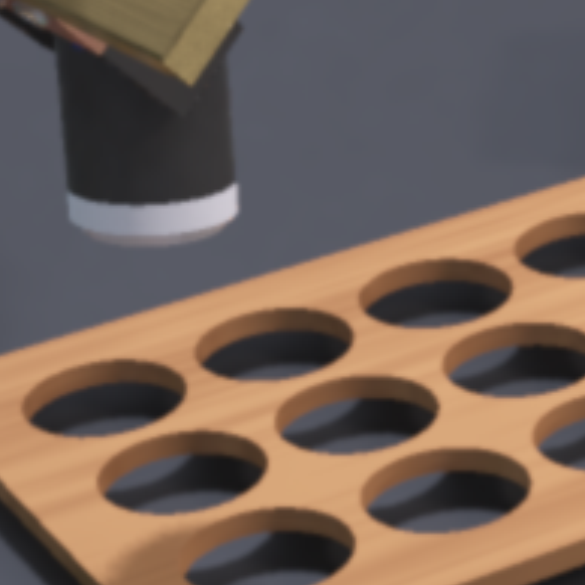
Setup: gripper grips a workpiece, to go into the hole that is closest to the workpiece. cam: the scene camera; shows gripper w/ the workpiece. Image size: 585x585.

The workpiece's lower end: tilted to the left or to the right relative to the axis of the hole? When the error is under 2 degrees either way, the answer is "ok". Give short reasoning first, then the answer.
Lower end at (155, 226)
10 mm back along its center line: (149, 153)
If it were straight, that would be at (144, 157)
The difference has a component of 6.2 px to the right
At about 7.86 px/mm, that's 6.2 / 7.86 = 0.8 mm
Its top leans asin(0.8 / 10) = 5° that way, so its lower end points to the left
So: left

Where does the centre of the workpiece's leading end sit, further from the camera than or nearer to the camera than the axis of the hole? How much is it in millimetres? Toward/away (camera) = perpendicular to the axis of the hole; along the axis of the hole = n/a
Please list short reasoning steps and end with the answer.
Lower end at (155, 226), hole at (182, 471)
Gap along the axis ≈ 38.1 mm
Pushed straight in, it lands at (195, 476)
Its miss has a component of 6.8 px nearer to the camera
Scale that way ≈ 3.53 px/mm
Offset = 6.8 / 3.53 = 1.9 mm
So: nearer, 1.9 mm

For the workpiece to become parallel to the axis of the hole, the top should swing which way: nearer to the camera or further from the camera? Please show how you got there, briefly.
Lower end at (155, 226)
10 mm back along its center line: (149, 153)
If it were straight, that would be at (144, 157)
The difference has a component of 4.8 px further from the camera
At about 3.14 px/mm, that's 4.8 / 3.14 = 1.5 mm
Its top leans asin(1.5 / 10) = 9° that way, so its lower end points nearer to the camera
So: nearer
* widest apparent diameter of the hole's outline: 173 px
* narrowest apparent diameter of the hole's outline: 82 px
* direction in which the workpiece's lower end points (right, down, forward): [-0.02, 0.93, 0.37]
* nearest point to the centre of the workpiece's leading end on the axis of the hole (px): (141, 222)
